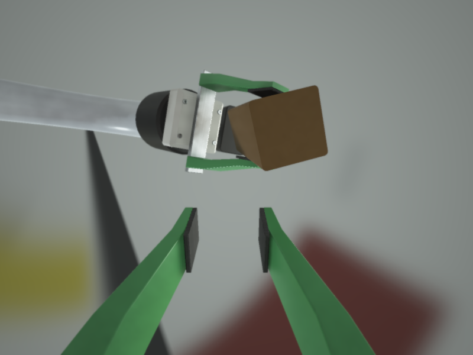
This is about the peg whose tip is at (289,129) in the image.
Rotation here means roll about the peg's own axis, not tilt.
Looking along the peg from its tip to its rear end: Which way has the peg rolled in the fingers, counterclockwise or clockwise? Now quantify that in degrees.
Counterclockwise, 24.4°
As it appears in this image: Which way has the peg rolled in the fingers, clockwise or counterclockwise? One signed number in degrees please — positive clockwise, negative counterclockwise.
-24.4
